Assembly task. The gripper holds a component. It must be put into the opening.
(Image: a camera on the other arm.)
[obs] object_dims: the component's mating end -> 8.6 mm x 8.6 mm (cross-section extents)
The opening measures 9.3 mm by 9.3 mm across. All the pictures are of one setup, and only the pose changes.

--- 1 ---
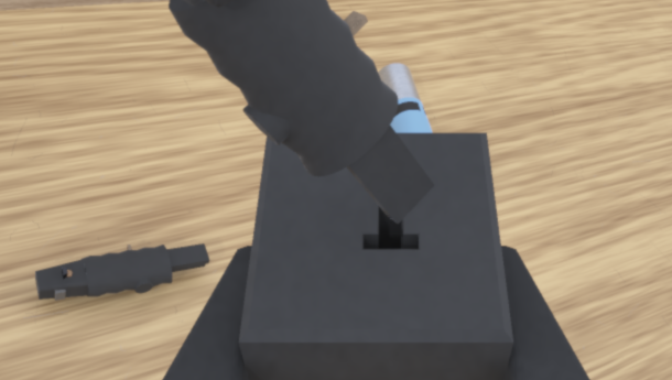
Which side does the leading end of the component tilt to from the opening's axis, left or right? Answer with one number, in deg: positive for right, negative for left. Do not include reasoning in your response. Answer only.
29

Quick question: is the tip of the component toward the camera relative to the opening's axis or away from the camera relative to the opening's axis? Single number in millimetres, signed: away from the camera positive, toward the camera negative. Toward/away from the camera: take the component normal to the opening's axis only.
0.8

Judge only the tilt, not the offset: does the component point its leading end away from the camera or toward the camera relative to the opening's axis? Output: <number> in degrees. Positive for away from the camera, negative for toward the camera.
-1
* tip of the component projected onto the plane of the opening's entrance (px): (400,222)

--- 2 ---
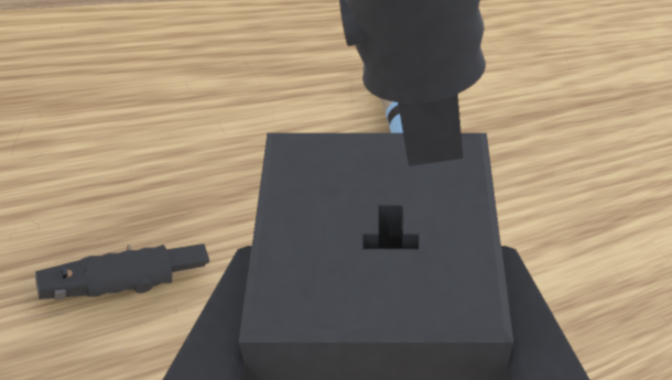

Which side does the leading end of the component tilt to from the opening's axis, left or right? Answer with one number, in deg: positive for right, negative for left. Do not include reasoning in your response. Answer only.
7

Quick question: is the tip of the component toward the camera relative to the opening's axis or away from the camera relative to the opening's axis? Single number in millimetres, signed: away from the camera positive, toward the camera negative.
6.2

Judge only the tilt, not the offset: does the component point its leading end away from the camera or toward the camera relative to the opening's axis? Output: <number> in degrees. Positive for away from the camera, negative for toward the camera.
4
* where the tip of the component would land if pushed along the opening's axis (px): (428,199)

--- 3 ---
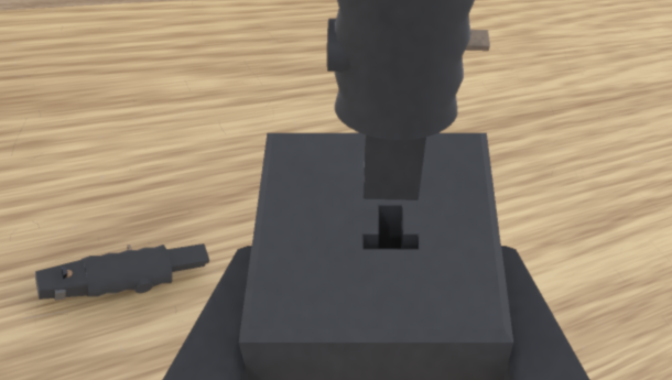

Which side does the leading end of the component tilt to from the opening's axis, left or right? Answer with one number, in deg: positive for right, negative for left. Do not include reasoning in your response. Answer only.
-2

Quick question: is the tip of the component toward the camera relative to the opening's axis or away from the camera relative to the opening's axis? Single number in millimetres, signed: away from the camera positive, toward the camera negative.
1.3

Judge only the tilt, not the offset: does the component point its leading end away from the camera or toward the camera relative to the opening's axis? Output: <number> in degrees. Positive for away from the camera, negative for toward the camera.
1
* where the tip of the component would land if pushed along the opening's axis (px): (389,220)

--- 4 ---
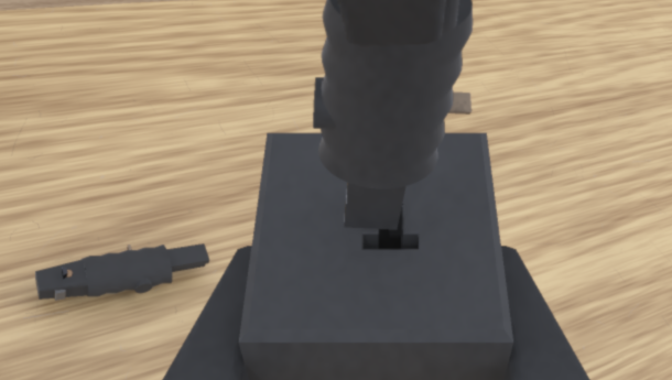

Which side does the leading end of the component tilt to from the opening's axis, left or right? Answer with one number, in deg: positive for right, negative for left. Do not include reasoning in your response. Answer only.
-5

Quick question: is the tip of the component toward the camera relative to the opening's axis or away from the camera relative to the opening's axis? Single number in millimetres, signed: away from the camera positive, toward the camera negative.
1.2

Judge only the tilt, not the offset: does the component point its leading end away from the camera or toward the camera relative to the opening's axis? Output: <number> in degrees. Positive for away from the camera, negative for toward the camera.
9
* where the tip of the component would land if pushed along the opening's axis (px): (370,220)

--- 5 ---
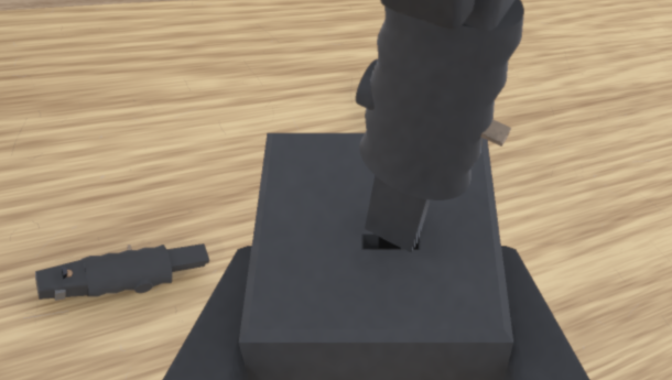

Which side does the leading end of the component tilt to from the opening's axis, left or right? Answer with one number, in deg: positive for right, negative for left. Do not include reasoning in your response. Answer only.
-7

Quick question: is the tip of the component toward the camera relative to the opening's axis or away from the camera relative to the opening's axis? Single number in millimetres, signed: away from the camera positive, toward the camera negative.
-0.9

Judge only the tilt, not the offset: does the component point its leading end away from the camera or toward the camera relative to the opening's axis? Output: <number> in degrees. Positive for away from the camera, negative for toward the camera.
2
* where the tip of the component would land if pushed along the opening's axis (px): (398,231)

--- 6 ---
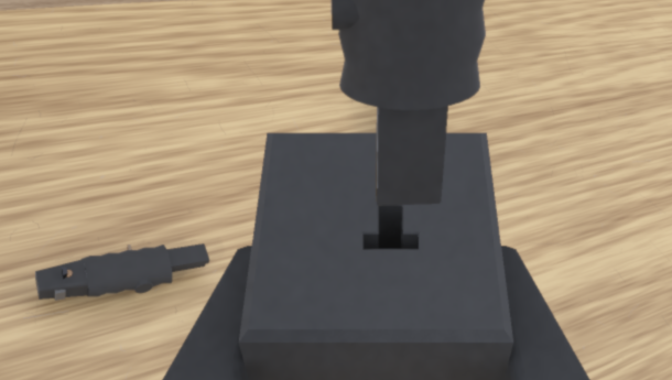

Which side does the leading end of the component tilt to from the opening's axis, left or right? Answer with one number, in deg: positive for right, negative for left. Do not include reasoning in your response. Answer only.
0

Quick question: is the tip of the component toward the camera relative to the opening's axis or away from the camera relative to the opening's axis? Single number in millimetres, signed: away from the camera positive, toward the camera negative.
-10.0

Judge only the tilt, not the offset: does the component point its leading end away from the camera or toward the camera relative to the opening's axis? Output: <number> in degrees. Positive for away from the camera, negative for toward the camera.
-12
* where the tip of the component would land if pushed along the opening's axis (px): (402,276)

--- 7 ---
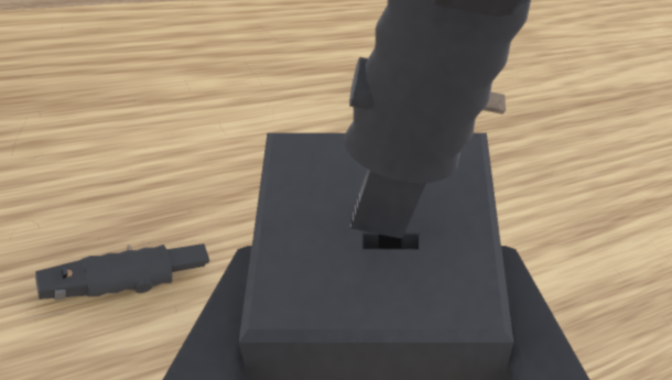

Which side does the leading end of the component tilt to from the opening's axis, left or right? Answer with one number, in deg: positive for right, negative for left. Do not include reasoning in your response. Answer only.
-13

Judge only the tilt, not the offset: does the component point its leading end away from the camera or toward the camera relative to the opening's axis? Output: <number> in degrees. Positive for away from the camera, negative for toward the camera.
1
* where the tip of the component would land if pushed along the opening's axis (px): (377,226)
